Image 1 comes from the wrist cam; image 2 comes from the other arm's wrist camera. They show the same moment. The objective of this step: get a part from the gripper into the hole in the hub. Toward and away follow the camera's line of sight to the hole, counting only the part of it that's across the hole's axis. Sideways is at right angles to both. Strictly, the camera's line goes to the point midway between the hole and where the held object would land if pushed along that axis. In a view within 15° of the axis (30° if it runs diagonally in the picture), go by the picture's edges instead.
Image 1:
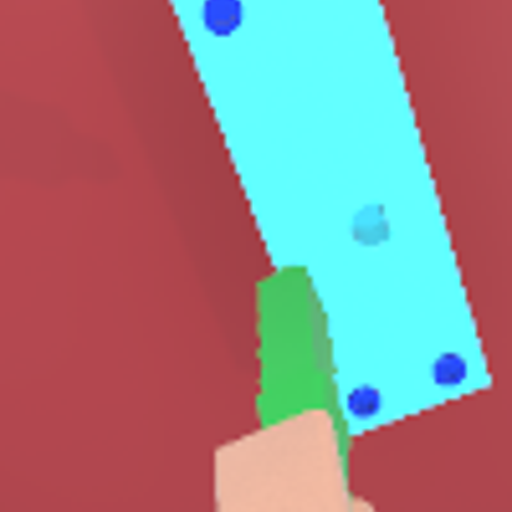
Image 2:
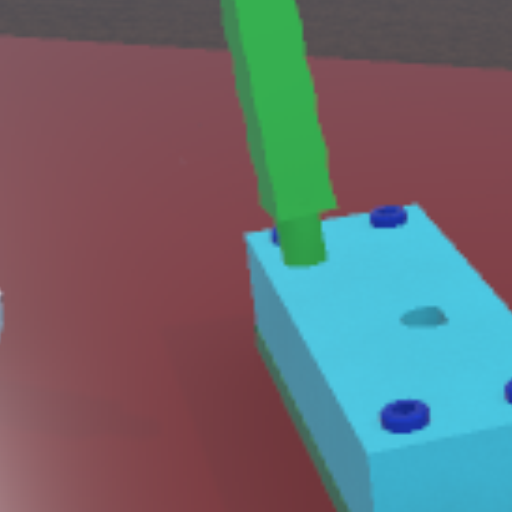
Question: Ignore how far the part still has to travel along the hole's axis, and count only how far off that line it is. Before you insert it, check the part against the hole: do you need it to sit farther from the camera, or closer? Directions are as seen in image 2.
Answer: Farther
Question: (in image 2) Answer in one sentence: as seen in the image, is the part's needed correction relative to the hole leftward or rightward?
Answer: Its needed correction is rightward.
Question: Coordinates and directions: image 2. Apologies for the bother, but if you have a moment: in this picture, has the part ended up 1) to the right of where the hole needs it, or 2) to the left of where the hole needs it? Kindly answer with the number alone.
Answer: 2
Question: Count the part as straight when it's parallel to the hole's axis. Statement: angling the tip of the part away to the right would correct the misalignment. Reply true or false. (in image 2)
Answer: false
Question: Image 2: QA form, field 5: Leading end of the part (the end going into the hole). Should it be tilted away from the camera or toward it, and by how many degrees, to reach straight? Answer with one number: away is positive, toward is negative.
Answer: 3°
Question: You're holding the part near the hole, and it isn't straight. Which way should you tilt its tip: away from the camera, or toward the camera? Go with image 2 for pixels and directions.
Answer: away
